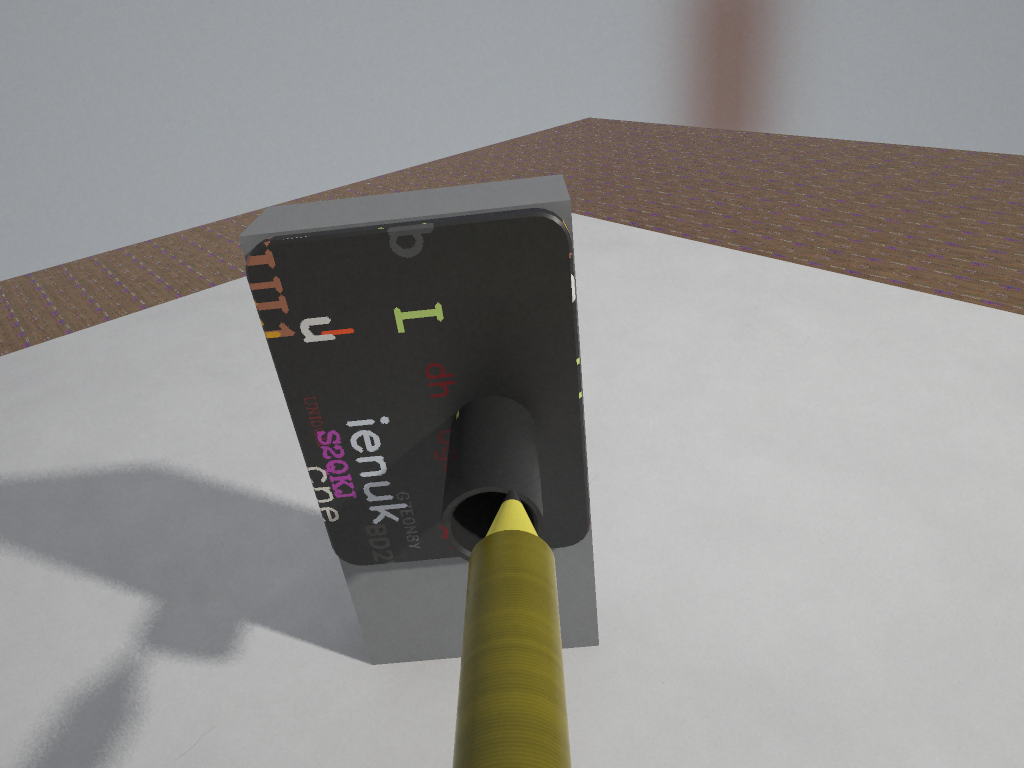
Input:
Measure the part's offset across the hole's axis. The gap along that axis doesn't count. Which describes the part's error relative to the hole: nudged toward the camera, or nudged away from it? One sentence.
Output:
It's nudged toward the camera.
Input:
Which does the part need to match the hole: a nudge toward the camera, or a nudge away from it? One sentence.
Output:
It needs a nudge away from the camera.
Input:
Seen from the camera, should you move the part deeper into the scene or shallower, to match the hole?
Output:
Deeper
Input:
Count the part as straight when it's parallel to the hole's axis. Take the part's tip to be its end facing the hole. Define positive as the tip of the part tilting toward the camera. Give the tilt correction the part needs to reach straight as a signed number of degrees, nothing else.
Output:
3.4
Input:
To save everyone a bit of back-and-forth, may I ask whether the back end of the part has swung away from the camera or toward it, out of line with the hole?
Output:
Toward
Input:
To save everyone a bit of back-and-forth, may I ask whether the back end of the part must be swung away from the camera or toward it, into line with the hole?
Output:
Away
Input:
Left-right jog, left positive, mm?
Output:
4.6 mm
